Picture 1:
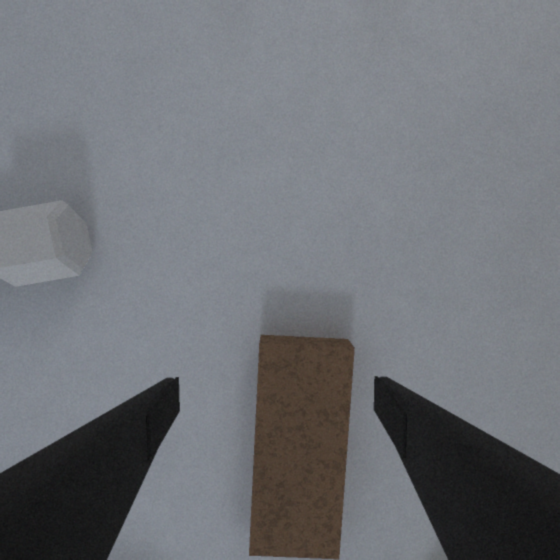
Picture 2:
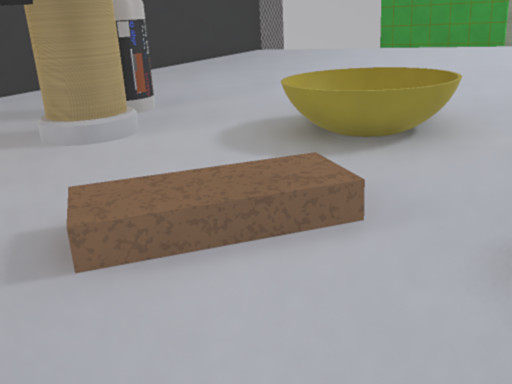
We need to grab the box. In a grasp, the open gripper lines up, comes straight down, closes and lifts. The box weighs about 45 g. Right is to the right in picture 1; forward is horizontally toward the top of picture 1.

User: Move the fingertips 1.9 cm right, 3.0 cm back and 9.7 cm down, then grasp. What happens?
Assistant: It's held firmly, and lifts cleanly.

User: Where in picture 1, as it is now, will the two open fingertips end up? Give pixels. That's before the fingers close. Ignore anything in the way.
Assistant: [248, 379] and [362, 379]

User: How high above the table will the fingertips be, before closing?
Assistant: 1.4 cm

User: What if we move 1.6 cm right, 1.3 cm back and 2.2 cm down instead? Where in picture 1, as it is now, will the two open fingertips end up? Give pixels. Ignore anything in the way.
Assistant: [231, 403] and [397, 402]

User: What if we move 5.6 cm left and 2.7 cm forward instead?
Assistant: [26, 323] and [225, 322]
